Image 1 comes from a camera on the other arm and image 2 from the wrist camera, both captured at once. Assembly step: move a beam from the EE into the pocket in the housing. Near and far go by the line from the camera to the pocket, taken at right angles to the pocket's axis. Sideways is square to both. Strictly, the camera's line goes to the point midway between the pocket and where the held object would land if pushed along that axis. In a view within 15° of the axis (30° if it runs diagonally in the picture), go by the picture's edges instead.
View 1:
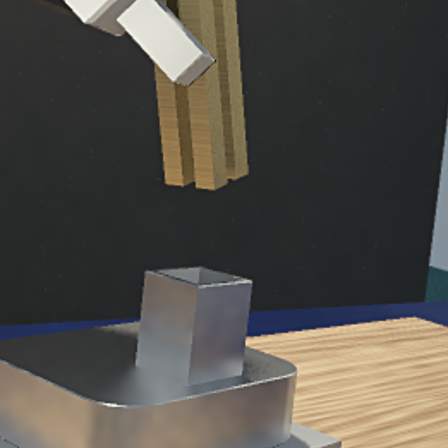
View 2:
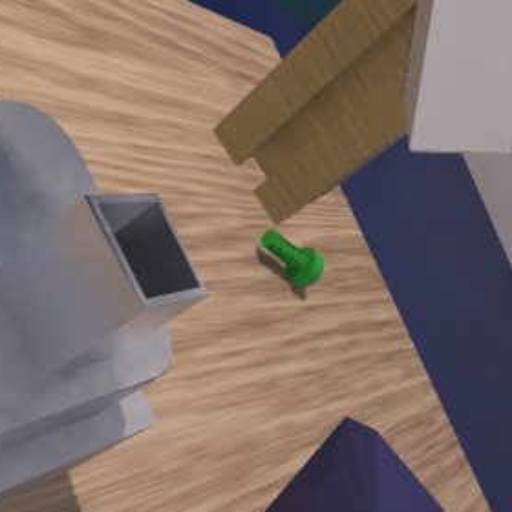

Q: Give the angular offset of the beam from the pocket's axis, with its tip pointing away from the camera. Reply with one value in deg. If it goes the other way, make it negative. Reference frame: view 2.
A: 14
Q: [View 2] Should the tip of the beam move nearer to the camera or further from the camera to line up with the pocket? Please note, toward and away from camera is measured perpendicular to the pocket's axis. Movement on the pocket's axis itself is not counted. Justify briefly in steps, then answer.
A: View 2: tip at [274, 162], pocket at [151, 247]
View 1: tip at [207, 178], pocket at [199, 275]
Let g be the gap along the axis, d the offset away from view 2's camera, and s the offset downward in view 2
s ≈ 0.4 mm
In view 2 it looks 20.6 mm out along the axis: 0.86 g + 0.52 d = 20.6
In view 1 it looks -0.6 mm across the axis (right is positive): 0.5 d + 0.87 s = -0.6
Solving: g = 25.1 mm, d = -1.9 mm
Final answer: further
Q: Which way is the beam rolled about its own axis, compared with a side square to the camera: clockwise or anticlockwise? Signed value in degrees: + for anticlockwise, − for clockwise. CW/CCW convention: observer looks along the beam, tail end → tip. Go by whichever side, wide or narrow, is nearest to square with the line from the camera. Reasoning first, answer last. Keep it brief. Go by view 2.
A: Across its tip, its midline runs from [243, 115] to [304, 207]
Square to the camera, that would run from [240, 117] to [307, 205]
So it's rolled about 7° clockwise
Final answer: -7
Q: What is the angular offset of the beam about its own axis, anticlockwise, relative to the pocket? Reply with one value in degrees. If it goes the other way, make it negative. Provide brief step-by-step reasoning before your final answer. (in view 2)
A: Across its tip, its midline runs from [243, 115] to [304, 207]
Matched to the pocket, that would run from [249, 113] to [298, 210]
So it's rolled about 10° anticlockwise
Final answer: 10
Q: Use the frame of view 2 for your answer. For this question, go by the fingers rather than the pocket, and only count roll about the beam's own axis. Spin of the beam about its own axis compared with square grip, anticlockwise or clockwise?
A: clockwise
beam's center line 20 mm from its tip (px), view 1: [200, 101]
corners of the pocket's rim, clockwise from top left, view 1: [154, 271], [200, 267], [243, 279], [198, 284]
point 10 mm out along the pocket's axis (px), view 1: [203, 237]
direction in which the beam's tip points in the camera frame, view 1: [0.05, 0.96, 0.27]
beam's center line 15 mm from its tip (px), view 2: [351, 95]
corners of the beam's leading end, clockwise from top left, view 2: [212, 130], [273, 101], [330, 191], [275, 226]
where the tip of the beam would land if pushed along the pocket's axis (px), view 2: [148, 253]
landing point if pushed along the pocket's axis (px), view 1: [196, 276]
